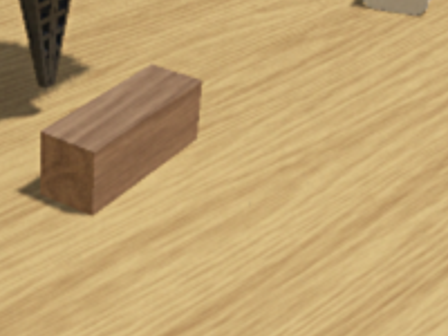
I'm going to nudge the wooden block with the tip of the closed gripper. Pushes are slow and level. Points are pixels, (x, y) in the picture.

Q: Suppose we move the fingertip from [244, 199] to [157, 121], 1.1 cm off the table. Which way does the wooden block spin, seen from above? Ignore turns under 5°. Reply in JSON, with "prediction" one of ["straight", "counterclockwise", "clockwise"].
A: {"prediction": "counterclockwise"}
